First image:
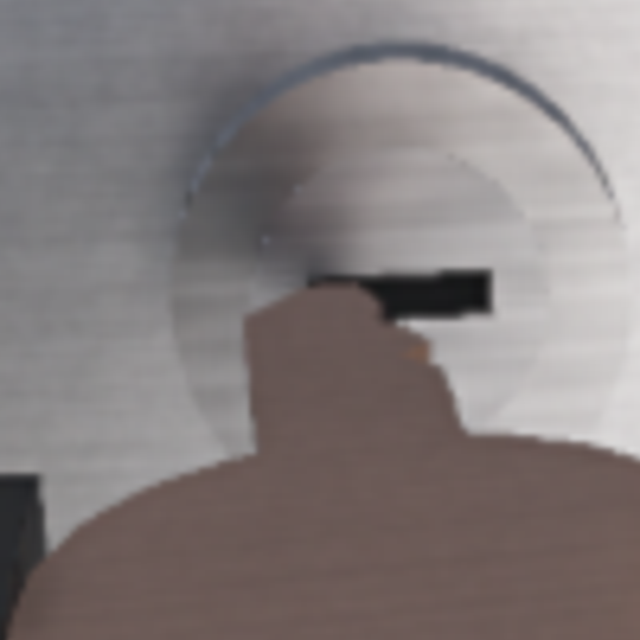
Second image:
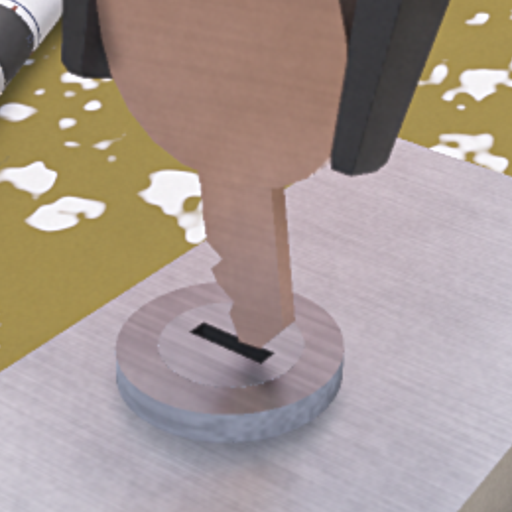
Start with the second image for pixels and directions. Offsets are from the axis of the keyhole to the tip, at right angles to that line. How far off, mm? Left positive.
-2.4 mm
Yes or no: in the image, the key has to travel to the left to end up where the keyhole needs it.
Yes
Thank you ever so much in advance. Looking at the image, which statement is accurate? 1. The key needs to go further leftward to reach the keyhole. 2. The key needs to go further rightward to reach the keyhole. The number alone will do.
1
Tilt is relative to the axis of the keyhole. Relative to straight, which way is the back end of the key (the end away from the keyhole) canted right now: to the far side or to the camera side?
Far side
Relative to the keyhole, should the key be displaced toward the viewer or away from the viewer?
Away from the viewer
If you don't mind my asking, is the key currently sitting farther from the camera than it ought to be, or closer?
closer
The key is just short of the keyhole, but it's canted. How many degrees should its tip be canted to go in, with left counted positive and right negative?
+6°
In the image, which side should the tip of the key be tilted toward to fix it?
Left
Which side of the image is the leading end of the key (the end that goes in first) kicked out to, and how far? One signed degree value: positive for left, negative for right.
-6°
